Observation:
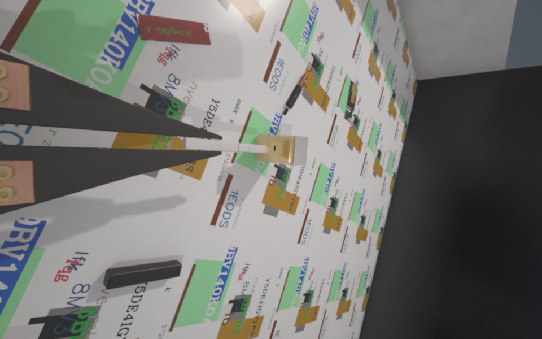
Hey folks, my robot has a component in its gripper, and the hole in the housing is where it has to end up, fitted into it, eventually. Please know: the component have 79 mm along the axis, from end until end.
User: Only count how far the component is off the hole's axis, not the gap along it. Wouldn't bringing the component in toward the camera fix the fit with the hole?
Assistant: No

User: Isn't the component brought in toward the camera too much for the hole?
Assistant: Yes

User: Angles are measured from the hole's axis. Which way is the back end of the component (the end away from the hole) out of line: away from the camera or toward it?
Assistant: Toward it
